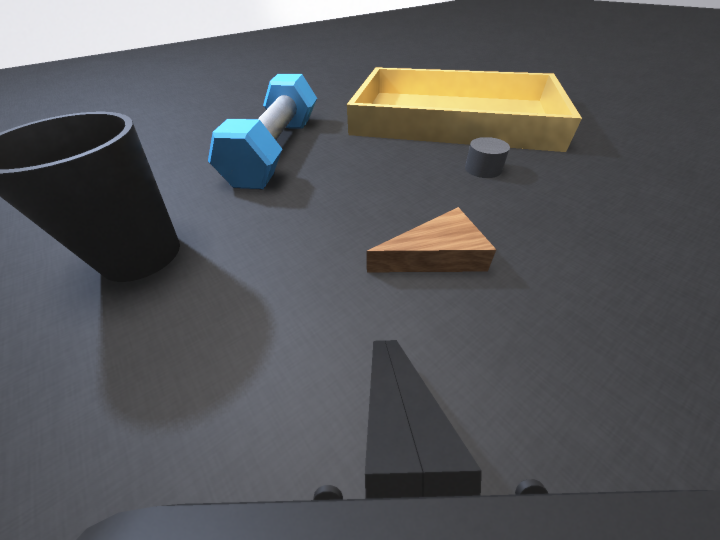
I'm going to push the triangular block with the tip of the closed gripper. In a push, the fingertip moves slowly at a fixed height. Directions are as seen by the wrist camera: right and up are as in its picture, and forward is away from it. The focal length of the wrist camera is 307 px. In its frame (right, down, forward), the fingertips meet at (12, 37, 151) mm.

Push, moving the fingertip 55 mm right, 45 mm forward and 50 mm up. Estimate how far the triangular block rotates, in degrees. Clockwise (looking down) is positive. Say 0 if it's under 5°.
-18

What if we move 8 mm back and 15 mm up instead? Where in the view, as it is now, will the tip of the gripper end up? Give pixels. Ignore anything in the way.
(386, 315)

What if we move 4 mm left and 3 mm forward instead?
(376, 342)

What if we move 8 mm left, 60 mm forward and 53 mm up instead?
(365, 245)

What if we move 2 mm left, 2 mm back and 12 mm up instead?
(381, 320)

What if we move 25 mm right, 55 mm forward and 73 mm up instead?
(415, 216)
